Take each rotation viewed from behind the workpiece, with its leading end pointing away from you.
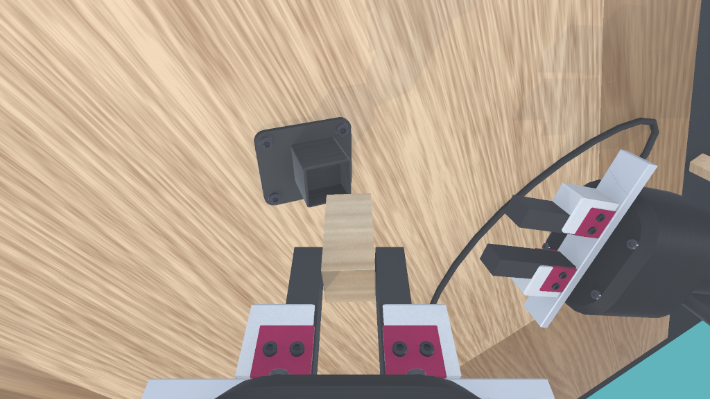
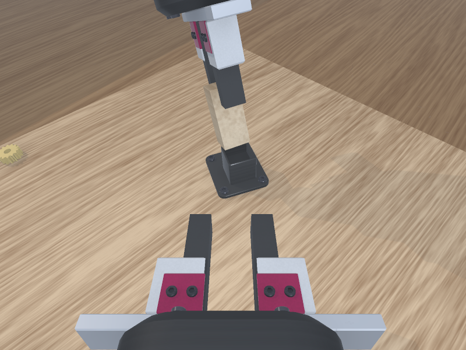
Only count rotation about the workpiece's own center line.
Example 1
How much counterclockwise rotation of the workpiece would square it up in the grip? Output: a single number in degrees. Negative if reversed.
-3
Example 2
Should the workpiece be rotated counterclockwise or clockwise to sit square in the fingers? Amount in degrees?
3° clockwise
